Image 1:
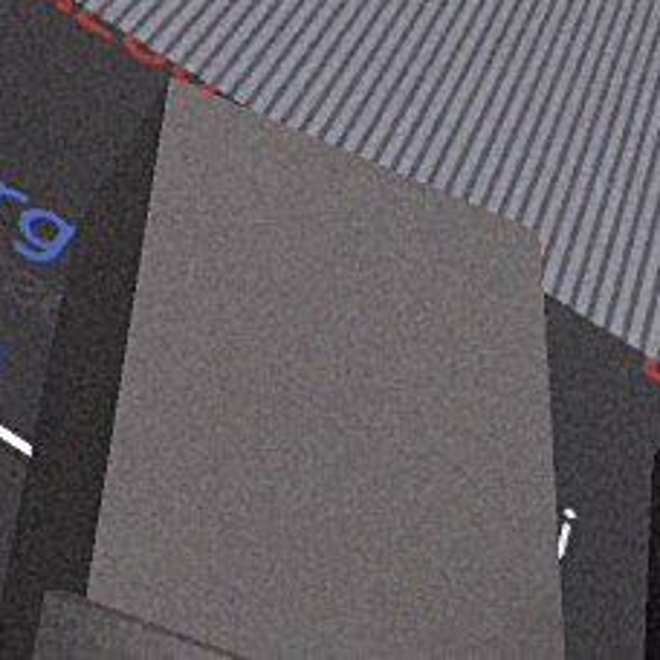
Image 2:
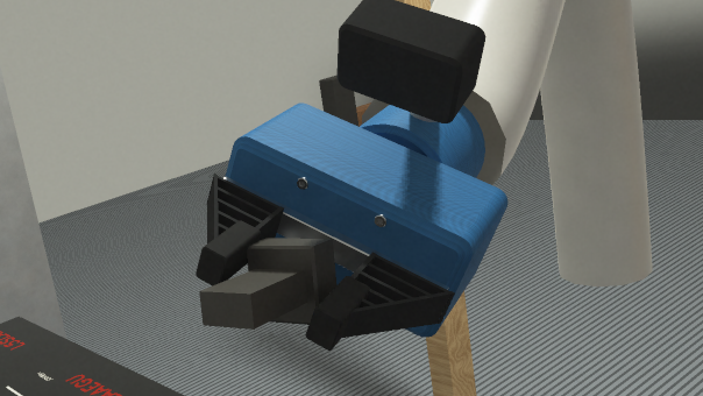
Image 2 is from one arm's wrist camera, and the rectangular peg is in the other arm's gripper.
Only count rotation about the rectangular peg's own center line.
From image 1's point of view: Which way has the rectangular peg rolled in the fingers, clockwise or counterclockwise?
clockwise
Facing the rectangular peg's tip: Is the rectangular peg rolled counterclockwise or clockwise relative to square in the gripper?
counterclockwise
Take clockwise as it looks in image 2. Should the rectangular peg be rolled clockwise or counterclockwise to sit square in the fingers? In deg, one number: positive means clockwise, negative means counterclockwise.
28
